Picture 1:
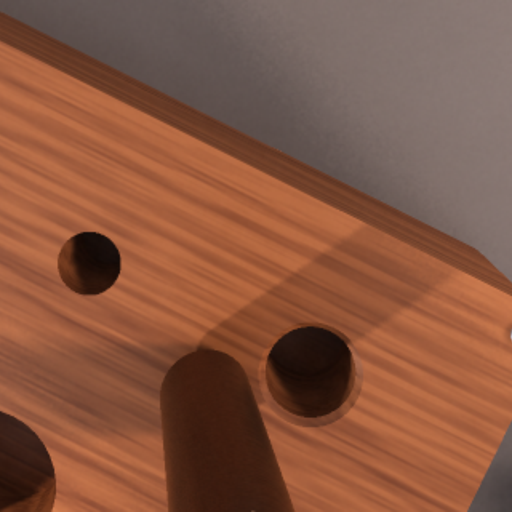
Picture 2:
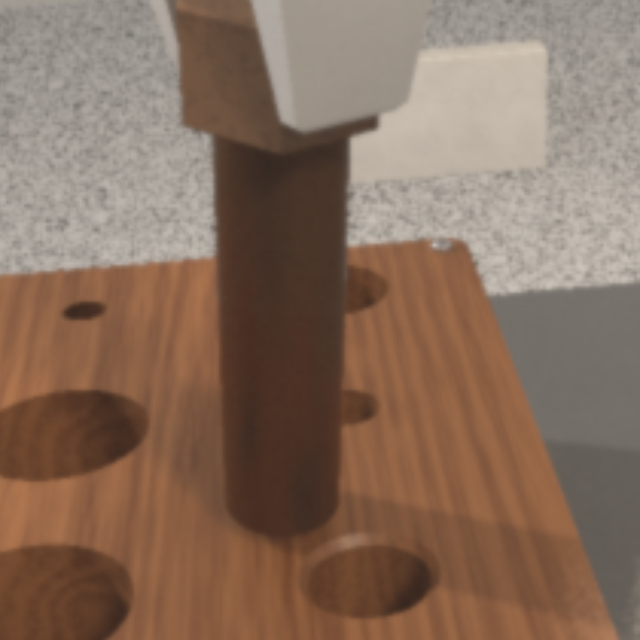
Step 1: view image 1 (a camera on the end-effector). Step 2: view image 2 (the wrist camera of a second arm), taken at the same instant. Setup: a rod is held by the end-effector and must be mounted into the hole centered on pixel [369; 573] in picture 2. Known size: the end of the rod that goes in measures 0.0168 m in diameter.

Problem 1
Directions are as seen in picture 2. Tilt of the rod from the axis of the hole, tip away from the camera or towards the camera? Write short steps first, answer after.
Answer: If it were straight, the rod would be seen about 57° from end-on
It's seen about 49° from end-on
Its rear end leans 57 - 49 = 8° towards the camera, so its tip points away from the camera
=> Away
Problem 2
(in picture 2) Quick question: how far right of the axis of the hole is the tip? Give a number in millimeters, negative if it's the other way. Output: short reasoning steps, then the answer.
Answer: Tip at (282, 498), hole at (369, 573)
Gap along the axis ≈ 3.0 mm
Pushed straight in, it lands at (284, 514)
Its miss has a component of 79.7 px left
Scale that way ≈ 7.05 px/mm
Offset = 79.7 / 7.05 = 11.3 mm
=> -11.3
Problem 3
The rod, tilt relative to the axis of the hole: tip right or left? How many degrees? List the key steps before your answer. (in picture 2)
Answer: Tip at (282, 498)
50 mm back along its center line: (281, 191)
If it were straight, that would be at (249, 169)
The difference has a component of 31.4 px right
At about 7.98 px/mm, that's 31.4 / 7.98 = 3.9 mm
Its rear end leans asin(3.9 / 50) = 4° that way, so its tip points left
=> Left, 4 deg
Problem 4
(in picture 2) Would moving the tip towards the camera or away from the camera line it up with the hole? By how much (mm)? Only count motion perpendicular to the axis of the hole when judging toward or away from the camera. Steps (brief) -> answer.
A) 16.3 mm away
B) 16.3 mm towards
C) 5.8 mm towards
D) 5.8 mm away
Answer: Picture 2: tip at (282, 498), hole at (369, 573)
Picture 1: tip at (205, 395), hole at (310, 374)
Let g be the gap along the axis, d the offset away from picture 2's camera, and s the offset to the right in picture 2
s ≈ -11.3 mm
In picture 2 it looks 11.8 mm out along the axis: 0.81 g + 0.59 d + 0.02 s = 11.8
In picture 1 it looks 0.8 mm out along the axis: 0.38 g - 0.54 d - 0.75 s = 0.8
Solving: g = 3.0 mm, d = 16.3 mm
=> B
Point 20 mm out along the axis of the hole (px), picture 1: (318, 424)
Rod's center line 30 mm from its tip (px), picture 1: (223, 479)
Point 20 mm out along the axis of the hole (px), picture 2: (360, 449)
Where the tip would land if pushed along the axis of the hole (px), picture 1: (206, 388)
